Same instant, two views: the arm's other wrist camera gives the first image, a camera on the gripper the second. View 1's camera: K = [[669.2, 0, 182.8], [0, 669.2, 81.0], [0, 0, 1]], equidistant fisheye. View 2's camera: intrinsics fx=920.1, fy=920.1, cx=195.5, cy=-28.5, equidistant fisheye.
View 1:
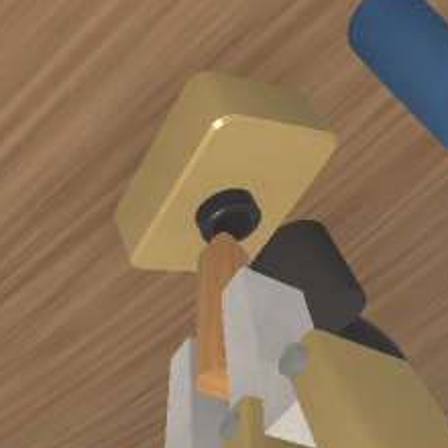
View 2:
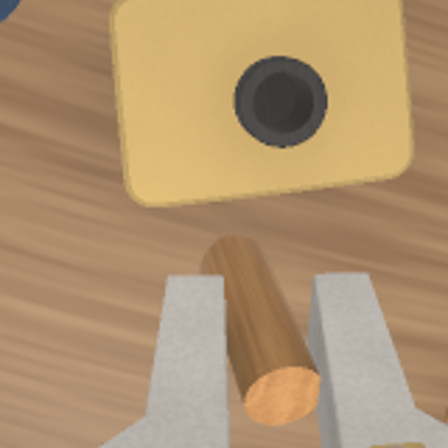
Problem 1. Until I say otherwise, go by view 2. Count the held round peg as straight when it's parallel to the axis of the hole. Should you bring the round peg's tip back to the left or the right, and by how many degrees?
The right, 5°
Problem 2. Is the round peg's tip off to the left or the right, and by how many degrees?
The left, 5°
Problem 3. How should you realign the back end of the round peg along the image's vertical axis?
Tilt it up
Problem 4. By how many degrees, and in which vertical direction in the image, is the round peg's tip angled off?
20° up
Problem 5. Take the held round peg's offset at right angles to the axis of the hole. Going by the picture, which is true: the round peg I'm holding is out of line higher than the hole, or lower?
lower
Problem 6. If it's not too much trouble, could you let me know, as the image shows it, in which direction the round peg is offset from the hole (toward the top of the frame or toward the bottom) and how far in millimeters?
Toward the bottom of the frame, 21.2 mm
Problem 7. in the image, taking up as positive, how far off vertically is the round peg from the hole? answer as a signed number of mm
-21.2 mm
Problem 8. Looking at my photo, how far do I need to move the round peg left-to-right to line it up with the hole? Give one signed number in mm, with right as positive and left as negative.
+13.2 mm
